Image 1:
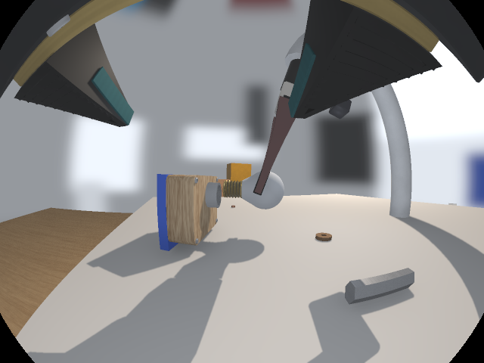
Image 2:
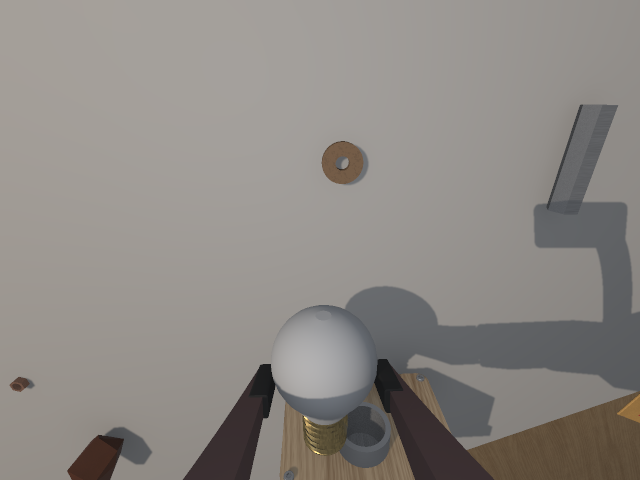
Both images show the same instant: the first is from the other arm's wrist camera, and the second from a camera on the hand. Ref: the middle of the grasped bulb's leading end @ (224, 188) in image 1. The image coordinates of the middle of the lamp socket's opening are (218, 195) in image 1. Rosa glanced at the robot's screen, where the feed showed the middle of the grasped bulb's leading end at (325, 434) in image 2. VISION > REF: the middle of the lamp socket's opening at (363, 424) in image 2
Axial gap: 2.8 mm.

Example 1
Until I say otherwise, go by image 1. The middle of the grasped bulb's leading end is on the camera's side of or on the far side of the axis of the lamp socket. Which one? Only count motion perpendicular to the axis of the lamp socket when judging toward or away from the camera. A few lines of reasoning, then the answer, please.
Image 1: leading end at (224, 188), lamp socket at (218, 195)
Image 2: leading end at (325, 434), lamp socket at (363, 424)
Let g be the gap along the axis, d the offset away from image 1's camera, and s the offset downward in image 1
s ≈ -9.1 mm
In image 1 it looks 7.5 mm out along the axis: 0.98 g + 0.21 d = 7.5
In image 2 it looks -21.8 mm across the axis (right is positive): -0.99 d - 0.11 s = -21.8
Solving: g = 2.7 mm, d = 23.0 mm
Answer: Far side
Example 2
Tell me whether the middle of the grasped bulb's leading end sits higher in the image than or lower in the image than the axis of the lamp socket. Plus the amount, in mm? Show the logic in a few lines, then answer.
Leading end at (224, 188), lamp socket at (218, 195)
Gap along the axis ≈ 2.8 mm
Pushed straight in, it lands at (222, 188)
Its miss has a component of 6.6 px up in the image
Scale that way ≈ 0.73 px/mm
Offset = 6.6 / 0.73 = 9.0 mm
Answer: 9.0 mm higher
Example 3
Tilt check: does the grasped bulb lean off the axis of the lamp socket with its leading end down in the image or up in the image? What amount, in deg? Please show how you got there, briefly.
Leading end at (224, 188)
50 mm back along its center line: (259, 189)
If it were straight, that would be at (259, 189)
The difference has a component of 0.0 px down in the image
At about 0.71 px/mm, that's 0.0 / 0.71 = 0.0 mm
Its tail end leans asin(0.0 / 50) = 0° that way
Answer: 0°
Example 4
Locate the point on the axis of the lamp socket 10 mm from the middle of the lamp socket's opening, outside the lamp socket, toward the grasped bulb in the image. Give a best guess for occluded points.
(226, 195)
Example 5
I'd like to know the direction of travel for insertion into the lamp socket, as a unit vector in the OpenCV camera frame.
[-1.00, -0.03, 0.08]
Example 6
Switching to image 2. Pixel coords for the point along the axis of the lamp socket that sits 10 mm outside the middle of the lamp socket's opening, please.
(363, 413)
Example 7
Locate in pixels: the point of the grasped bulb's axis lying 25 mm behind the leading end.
(324, 404)
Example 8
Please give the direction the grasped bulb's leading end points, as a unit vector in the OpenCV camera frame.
[0.02, 0.92, 0.39]
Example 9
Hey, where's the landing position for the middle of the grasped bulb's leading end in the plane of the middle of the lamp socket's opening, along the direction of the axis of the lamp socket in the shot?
(325, 438)
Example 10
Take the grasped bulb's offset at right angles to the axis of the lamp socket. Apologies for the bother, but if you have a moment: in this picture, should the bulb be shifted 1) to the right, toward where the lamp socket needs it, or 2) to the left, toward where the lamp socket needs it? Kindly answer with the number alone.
1
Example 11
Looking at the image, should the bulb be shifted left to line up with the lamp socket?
No
